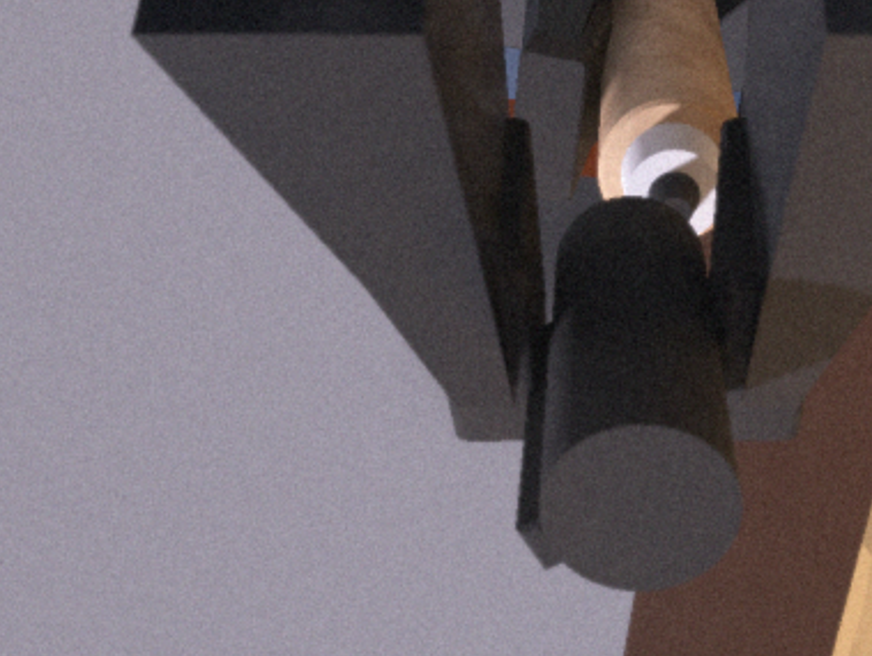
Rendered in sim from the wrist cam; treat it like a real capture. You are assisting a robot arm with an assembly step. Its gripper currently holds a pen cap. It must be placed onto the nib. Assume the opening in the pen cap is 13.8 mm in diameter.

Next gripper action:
Move the pen cap 5.6 mm to the right and 1.1 mm toward the viewer. Then slide it straight on.

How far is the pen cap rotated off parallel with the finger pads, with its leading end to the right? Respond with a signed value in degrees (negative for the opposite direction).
-1

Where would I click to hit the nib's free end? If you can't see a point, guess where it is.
(675, 213)

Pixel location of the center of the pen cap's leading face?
(630, 266)

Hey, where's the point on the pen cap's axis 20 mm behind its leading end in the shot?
(634, 349)

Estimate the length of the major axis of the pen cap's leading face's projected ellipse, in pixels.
149

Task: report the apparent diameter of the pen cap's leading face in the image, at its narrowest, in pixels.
138

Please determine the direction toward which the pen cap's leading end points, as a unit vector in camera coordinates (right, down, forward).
[-0.03, -0.60, 0.80]

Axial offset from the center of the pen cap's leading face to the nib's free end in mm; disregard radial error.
11.6 mm

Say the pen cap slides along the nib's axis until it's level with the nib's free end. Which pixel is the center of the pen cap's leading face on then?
(630, 223)
